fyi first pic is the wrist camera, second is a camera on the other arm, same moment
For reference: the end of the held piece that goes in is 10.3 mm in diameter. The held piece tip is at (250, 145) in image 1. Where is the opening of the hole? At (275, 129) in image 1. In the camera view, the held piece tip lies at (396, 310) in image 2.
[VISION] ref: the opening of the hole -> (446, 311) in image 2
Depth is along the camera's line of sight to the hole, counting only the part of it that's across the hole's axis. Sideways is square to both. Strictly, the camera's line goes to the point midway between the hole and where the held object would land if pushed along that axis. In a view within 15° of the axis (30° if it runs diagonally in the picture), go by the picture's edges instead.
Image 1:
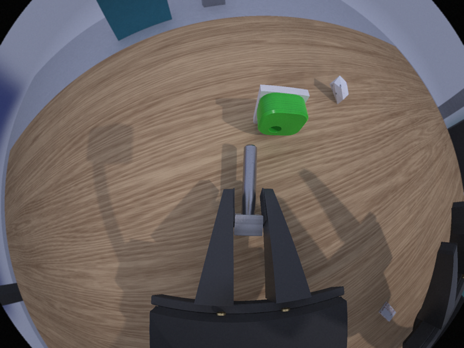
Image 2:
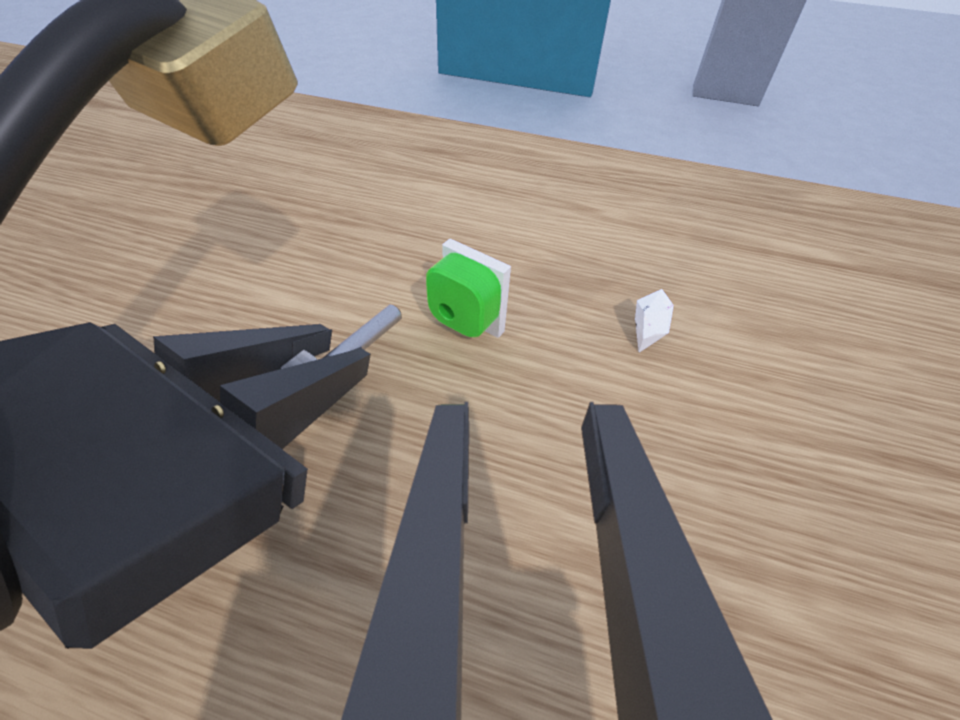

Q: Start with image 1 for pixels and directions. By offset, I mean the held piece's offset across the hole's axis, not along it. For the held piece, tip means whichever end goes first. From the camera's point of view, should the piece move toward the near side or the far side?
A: Toward the far side.
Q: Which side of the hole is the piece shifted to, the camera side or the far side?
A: The camera side, 5 mm.
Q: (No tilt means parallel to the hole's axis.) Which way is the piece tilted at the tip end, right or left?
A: Right
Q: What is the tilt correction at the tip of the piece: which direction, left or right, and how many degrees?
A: Left, 3°
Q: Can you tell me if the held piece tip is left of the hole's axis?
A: Yes
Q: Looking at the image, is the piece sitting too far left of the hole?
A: Yes
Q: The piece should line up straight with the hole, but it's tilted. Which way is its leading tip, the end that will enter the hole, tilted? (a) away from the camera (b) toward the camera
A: b
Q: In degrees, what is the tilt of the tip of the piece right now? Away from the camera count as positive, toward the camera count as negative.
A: -2°
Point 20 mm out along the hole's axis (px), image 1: (277, 151)
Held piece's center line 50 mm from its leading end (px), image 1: (248, 211)
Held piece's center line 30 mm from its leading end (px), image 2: (356, 344)
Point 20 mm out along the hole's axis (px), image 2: (422, 333)
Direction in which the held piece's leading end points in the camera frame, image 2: [0.61, -0.62, 0.50]
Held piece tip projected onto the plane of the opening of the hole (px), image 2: (415, 295)
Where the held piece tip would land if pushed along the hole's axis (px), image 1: (249, 128)
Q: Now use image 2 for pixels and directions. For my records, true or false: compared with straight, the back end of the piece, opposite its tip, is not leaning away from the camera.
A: False
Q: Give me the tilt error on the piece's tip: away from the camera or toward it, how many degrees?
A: Toward the camera, 4°
